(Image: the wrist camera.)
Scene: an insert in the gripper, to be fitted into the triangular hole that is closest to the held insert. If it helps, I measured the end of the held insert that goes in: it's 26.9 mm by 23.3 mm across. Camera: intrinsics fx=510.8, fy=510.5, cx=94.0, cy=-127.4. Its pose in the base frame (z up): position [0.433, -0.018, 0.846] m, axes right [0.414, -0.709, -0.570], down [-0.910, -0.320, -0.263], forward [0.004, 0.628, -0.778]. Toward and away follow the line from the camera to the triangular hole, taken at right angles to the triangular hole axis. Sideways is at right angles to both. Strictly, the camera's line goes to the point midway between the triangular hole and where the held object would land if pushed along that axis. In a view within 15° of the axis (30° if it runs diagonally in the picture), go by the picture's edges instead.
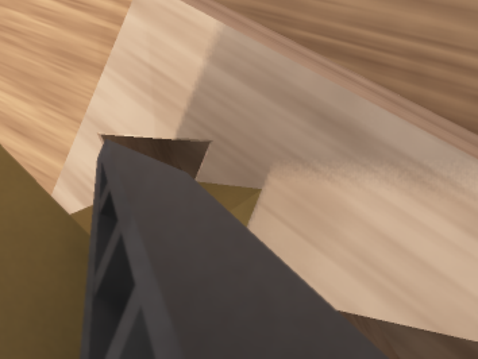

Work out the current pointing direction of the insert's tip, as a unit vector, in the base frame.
[0.00, 0.00, -1.00]
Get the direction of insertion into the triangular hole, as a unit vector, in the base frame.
[0.00, 0.00, -1.00]
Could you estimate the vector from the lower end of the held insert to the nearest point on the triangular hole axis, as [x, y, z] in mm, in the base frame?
[-2.1, 16.6, 0.0]
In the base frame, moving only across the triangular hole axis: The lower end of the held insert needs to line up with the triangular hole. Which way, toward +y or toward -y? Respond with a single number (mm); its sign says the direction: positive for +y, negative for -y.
+16.6
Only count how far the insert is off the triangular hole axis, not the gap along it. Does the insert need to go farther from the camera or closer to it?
Farther from the camera, by 10.3 mm.
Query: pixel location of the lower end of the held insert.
(210, 219)
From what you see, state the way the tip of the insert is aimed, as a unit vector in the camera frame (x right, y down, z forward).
[0.57, 0.26, 0.78]
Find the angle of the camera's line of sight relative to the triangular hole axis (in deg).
31 degrees
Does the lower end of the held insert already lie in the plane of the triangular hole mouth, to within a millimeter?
Yes
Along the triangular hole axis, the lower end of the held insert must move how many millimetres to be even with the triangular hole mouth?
0.2 mm
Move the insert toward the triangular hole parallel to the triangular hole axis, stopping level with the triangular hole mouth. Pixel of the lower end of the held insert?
(210, 219)
